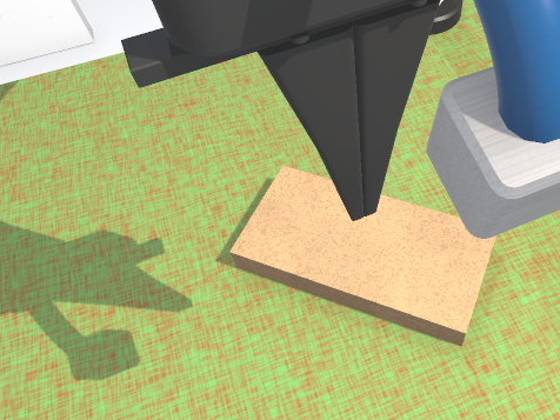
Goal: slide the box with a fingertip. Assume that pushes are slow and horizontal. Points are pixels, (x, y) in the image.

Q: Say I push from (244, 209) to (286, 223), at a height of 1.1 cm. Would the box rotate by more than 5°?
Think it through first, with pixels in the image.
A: In the image, it goes mostly right.
The center of mass is at (365, 248).
The push's line passes through the center of mass.
Pushing right, through the center of mass, slides it with almost no turn.
Answer: No
